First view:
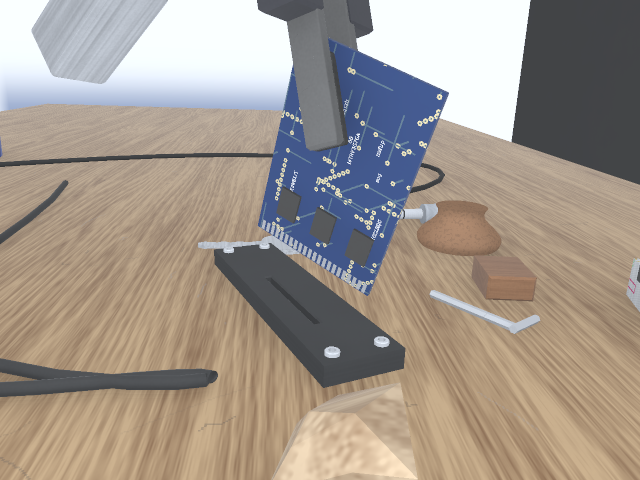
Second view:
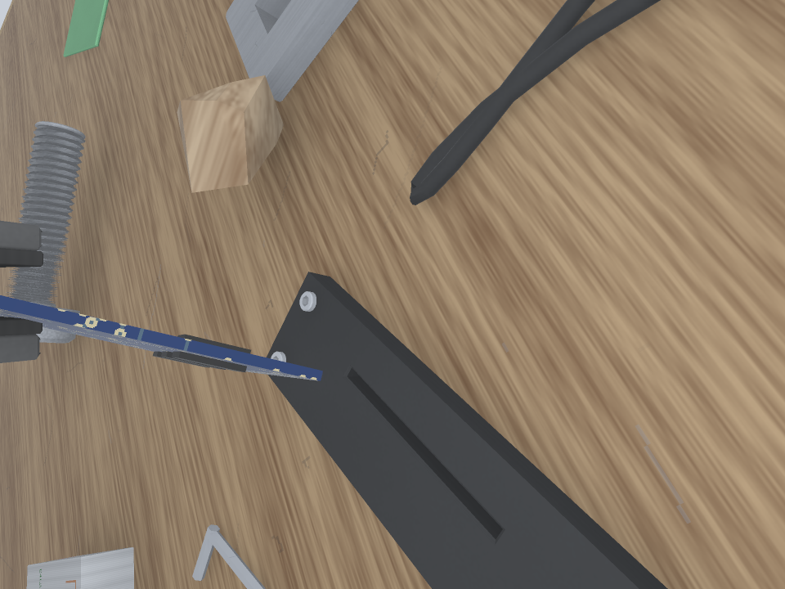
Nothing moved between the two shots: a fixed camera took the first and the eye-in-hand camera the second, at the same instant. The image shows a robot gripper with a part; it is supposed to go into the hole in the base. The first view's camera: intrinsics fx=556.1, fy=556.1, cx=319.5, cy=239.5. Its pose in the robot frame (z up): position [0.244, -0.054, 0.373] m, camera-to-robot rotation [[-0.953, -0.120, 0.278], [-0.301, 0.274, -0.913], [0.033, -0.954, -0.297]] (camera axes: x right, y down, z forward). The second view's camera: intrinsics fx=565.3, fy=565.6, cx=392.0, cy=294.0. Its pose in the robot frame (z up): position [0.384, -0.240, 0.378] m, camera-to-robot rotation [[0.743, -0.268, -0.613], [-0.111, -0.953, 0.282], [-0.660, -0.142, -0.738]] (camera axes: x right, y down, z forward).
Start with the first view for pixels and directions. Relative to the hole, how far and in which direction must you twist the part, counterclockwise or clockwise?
Twist it 31° clockwise.
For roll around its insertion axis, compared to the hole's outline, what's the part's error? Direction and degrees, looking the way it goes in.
Counterclockwise 31°
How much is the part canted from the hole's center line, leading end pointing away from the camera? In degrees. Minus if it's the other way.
19
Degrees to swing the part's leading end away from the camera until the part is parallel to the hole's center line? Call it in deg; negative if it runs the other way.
-19
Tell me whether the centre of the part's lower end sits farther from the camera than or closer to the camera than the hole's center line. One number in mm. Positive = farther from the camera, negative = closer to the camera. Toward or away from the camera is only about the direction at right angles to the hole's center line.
-19
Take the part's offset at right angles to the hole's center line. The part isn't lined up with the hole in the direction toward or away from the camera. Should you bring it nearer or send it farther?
Farther
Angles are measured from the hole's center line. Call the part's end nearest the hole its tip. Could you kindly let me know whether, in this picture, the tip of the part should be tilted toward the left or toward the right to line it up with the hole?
The tip should be tilted toward the right.
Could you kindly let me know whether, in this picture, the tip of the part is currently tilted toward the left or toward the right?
The tip is tilted toward the left.
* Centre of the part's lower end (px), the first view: x=311, y=258
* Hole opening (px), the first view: x=290, y=297
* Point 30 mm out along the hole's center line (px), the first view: x=292, y=221
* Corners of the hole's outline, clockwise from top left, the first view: x=265, y=276, x=271, y=276, x=321, y=322, x=314, y=323
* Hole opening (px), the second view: x=412, y=442
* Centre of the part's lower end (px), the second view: x=277, y=371
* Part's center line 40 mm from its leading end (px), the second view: x=38, y=317
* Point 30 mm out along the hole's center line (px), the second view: x=292, y=452
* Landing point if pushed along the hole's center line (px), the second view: x=359, y=375
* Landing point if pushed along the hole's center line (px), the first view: x=309, y=319
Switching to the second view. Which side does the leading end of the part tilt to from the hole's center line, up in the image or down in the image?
Down
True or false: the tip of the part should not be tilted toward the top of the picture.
False
